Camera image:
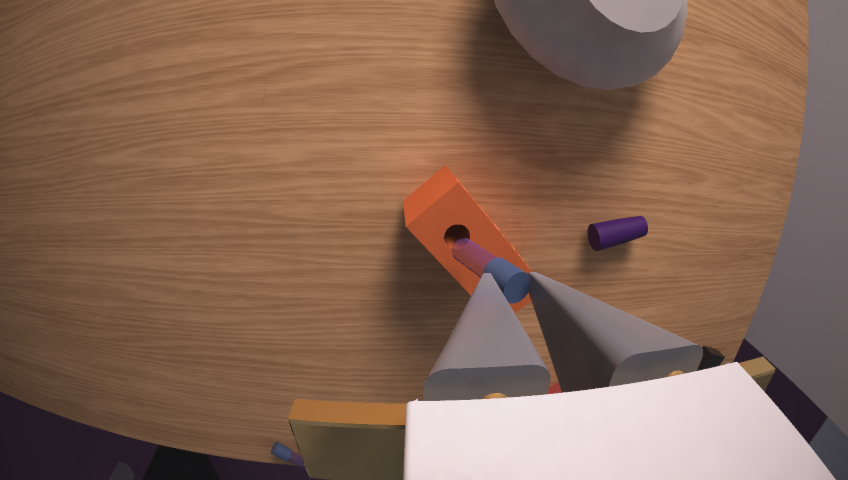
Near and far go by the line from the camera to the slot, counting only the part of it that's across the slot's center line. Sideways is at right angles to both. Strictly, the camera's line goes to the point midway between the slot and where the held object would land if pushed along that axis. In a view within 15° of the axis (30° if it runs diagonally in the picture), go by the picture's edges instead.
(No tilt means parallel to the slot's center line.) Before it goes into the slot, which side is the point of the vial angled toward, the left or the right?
It's angled toward the left.

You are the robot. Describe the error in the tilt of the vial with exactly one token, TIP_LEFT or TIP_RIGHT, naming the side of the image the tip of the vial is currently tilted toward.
TIP_LEFT

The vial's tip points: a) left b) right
a

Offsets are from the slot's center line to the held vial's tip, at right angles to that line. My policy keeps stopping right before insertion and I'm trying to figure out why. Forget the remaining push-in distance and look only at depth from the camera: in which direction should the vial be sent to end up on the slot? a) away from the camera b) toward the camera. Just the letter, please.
b

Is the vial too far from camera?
Yes

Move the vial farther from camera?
No
